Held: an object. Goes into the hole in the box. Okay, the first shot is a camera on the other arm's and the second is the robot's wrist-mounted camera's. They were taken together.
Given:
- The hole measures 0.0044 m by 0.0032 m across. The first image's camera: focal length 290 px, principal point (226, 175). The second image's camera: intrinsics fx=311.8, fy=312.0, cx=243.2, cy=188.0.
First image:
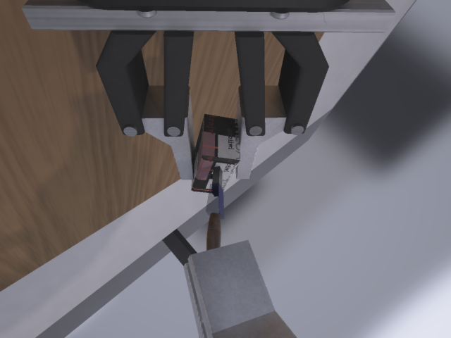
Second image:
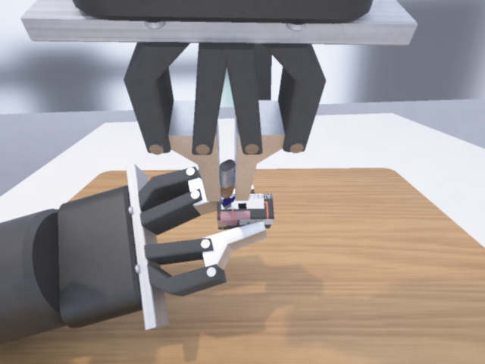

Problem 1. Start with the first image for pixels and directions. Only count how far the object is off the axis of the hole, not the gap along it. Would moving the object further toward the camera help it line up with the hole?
No

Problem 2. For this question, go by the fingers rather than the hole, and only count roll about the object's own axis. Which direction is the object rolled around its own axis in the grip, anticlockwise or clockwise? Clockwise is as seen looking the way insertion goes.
anticlockwise

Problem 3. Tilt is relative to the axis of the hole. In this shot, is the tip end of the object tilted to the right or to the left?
It's tilted to the right.

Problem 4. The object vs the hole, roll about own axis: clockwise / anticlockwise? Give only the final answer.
anticlockwise

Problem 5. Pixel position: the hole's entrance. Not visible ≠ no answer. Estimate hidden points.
(214, 176)

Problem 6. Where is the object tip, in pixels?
(218, 168)

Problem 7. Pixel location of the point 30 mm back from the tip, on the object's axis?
(213, 245)

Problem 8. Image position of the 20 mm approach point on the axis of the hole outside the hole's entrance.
(213, 222)

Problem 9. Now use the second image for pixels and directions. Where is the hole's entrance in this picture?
(242, 206)

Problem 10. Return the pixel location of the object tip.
(227, 206)

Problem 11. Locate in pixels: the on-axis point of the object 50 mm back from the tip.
(227, 168)

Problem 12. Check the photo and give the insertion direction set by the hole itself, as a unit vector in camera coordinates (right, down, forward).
[-0.05, 0.37, 0.93]

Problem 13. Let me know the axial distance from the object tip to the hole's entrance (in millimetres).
0.9 mm

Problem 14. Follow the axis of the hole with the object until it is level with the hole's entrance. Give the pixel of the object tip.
(227, 206)

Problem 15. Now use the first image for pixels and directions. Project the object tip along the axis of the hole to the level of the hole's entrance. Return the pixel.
(218, 166)
